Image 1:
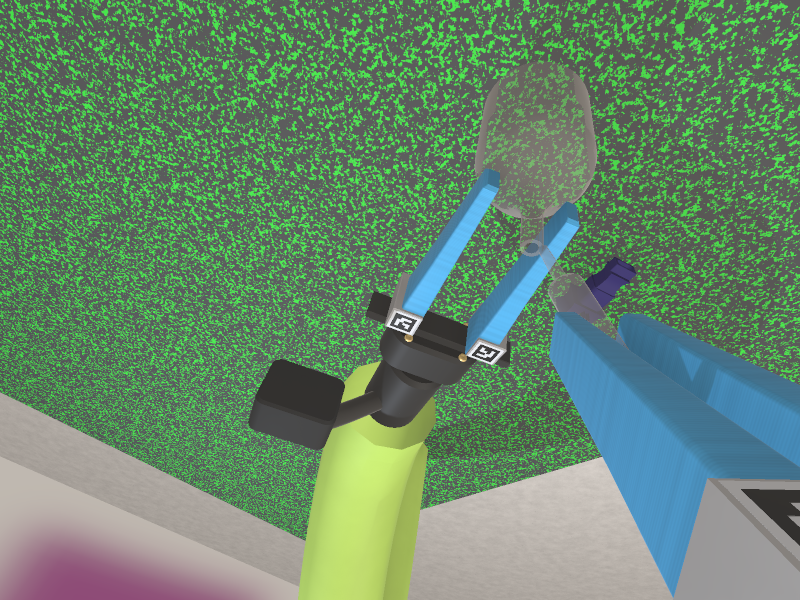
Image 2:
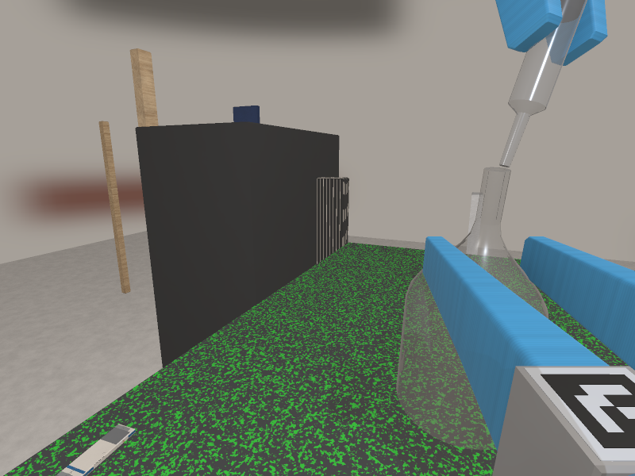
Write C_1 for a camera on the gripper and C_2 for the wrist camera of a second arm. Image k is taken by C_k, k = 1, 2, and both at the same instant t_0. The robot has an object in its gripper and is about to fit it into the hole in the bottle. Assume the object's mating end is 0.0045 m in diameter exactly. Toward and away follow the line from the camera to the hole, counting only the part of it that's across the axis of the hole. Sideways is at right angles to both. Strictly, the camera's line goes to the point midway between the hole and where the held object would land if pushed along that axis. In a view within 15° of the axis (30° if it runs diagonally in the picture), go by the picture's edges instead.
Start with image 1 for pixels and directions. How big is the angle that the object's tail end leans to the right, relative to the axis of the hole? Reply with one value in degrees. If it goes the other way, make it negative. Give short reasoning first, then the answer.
Tip at (542, 248)
30 mm back along its center line: (575, 304)
If it were straight, that would be at (542, 309)
The difference has a component of 33.3 px to the right
At about 3.23 px/mm, that's 33.3 / 3.23 = 10.3 mm
Its tail end leans asin(10.3 / 30) = 20° that way, so its tip points to the left
So: 20

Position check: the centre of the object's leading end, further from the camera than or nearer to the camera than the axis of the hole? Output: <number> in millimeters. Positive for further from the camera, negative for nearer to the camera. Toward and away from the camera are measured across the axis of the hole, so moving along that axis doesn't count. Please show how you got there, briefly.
Image 1: tip at (542, 248), hole at (531, 248)
Image 2: tip at (504, 166), hole at (497, 169)
Let g be the gap along the axis, d the offset away from image 1's camera, and s the offset to the right in image 1
s ≈ 4.0 mm
In image 1 it looks 0.3 mm out along the axis: 0.67 g + 0.74 d - 0.01 s = 0.3
In image 2 it looks 1.3 mm out along the axis: 0.99 g - 0.09 d + 0.14 s = 1.3
Solving: g = 0.7 mm, d = -0.2 mm
So: -0.2

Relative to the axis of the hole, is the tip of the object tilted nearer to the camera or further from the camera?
Further

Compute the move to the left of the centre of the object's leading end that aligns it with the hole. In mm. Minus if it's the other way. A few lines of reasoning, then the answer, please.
Tip at (542, 248), hole at (531, 248)
Gap along the axis ≈ 0.8 mm
Pushed straight in, it lands at (542, 247)
Its miss has a component of 11.2 px to the right
Scale that way ≈ 2.78 px/mm
Offset = 11.2 / 2.78 = 4.0 mm
So: 4.0
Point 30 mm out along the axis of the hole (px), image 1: (530, 308)
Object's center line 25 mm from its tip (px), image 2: (530, 95)
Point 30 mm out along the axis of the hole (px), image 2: (514, 75)
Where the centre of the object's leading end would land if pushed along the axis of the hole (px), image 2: (503, 168)
